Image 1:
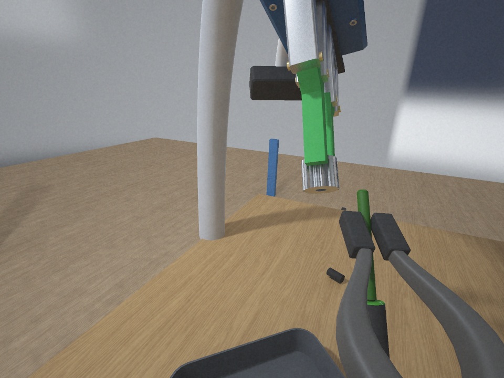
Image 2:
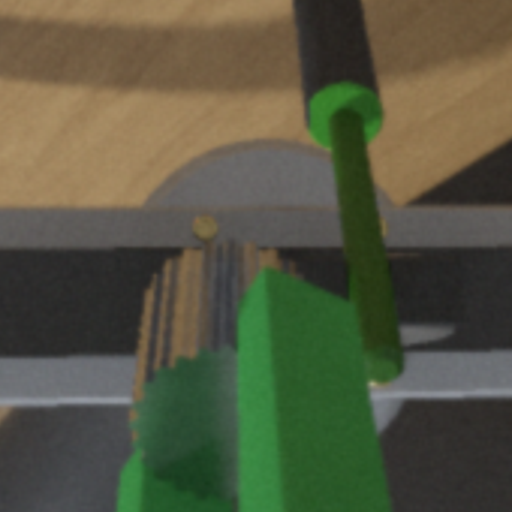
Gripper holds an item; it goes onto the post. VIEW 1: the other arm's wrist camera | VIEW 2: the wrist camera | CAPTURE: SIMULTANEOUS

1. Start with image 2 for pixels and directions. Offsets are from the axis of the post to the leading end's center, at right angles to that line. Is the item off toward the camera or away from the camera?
toward the camera
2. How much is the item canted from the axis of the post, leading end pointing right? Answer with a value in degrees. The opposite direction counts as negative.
1.0
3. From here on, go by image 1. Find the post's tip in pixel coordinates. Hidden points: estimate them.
(362, 190)
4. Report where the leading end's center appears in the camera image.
(321, 190)
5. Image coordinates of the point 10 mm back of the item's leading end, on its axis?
(319, 173)
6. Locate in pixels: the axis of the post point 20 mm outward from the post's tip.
(359, 153)
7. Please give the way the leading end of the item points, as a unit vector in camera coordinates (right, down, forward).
[0.02, 0.97, -0.23]
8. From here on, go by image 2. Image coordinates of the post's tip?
(383, 371)
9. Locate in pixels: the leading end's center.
(229, 312)
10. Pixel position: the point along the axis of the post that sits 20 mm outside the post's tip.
(404, 510)
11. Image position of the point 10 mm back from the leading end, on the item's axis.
(227, 373)
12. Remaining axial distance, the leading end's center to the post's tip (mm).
1.7 mm
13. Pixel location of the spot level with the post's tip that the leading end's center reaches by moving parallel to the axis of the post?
(229, 302)
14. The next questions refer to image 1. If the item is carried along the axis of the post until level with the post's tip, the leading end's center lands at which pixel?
(321, 193)
